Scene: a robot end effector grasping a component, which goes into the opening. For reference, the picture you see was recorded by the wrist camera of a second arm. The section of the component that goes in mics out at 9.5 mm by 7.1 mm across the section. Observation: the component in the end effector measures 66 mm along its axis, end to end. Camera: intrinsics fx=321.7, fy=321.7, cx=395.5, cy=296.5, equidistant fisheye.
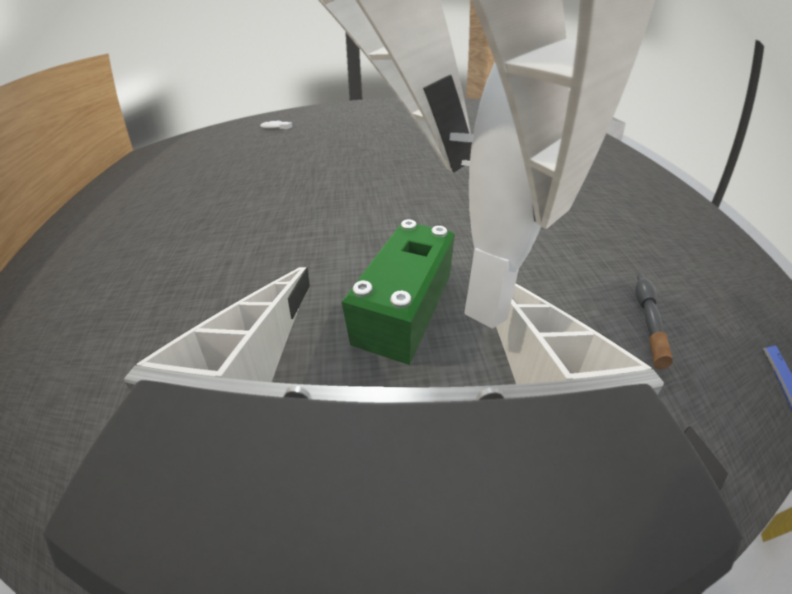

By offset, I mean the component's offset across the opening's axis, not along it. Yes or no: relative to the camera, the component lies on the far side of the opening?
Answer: No
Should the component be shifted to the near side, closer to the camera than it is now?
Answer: No
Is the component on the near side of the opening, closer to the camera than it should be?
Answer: Yes
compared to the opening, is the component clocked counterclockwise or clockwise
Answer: clockwise
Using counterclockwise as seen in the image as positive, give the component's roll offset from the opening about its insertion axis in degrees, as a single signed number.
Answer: -27.4
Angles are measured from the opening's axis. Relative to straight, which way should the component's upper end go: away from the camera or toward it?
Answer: Its upper end should go toward the camera.
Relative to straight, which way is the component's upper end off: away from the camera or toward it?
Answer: Its upper end is off away from the camera.
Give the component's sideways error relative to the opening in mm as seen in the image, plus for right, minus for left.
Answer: +24 mm
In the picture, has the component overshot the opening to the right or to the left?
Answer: It has overshot to the right.
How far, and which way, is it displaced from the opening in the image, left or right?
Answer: 24 mm right
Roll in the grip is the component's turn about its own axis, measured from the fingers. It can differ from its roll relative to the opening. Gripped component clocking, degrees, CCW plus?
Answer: +10.1°
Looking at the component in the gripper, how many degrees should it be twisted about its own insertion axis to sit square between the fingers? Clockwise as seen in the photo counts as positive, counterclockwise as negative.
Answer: 10.1°
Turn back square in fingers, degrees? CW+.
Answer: +10.1°
